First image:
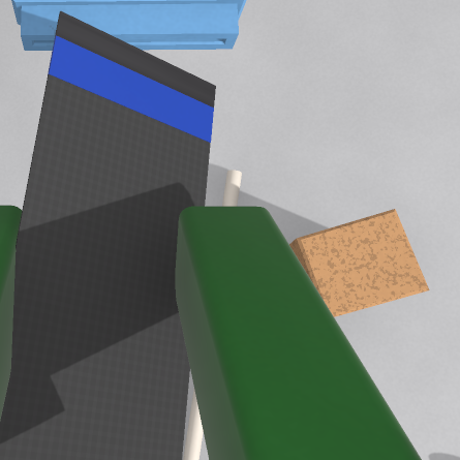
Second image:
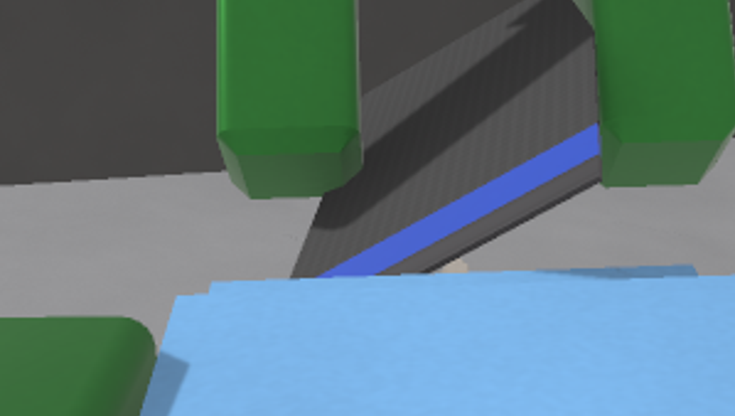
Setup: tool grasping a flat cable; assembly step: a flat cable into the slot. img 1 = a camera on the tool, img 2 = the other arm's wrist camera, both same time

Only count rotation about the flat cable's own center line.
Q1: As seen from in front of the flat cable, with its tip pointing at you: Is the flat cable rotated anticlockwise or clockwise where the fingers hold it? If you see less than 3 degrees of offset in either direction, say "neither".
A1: Anticlockwise
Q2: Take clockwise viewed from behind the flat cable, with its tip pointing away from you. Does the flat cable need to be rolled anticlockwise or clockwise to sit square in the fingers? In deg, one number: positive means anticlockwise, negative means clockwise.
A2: 31.5
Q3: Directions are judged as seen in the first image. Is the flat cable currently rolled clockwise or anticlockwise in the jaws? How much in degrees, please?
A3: Clockwise, 31.5 degrees
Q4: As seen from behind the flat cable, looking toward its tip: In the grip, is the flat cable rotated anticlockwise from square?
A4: No
